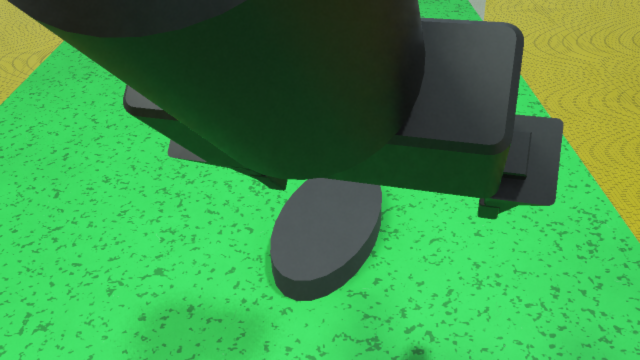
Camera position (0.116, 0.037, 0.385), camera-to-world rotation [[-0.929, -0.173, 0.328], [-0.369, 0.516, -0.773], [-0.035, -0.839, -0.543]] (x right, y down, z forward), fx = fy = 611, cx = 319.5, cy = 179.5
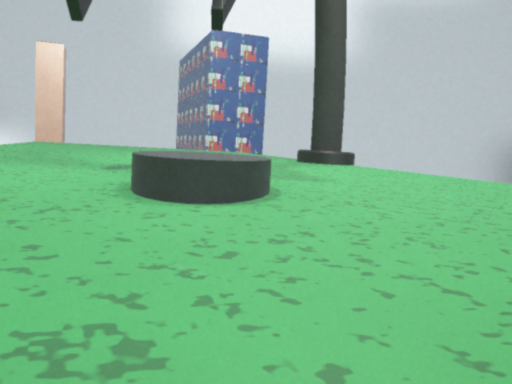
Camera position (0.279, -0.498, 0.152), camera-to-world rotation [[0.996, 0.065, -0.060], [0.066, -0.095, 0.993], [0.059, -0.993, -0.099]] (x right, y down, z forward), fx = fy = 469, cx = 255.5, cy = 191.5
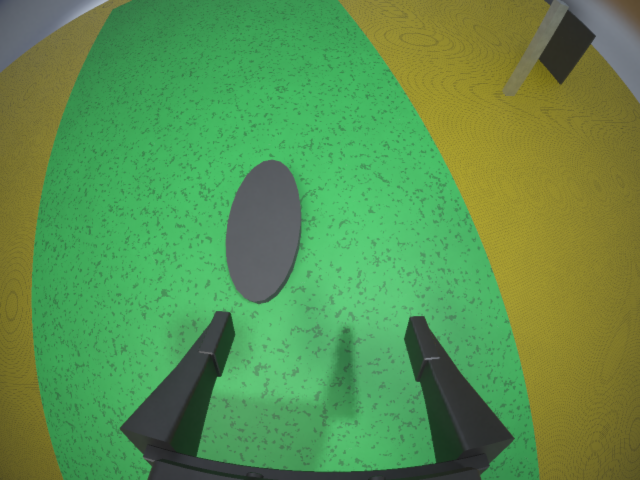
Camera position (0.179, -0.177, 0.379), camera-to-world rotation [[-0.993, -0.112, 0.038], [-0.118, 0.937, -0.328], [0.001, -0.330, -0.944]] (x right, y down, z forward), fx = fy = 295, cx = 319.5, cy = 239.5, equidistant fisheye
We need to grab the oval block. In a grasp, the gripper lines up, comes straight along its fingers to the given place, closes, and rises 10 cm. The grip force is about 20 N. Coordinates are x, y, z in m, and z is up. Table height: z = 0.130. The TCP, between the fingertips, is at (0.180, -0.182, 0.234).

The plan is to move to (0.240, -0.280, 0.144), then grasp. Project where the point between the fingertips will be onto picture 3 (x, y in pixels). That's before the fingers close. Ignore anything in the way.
(264, 210)

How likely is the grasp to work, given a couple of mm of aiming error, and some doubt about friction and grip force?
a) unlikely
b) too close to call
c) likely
c

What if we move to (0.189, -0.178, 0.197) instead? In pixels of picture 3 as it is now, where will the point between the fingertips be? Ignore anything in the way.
(304, 334)

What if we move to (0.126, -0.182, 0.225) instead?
(419, 337)
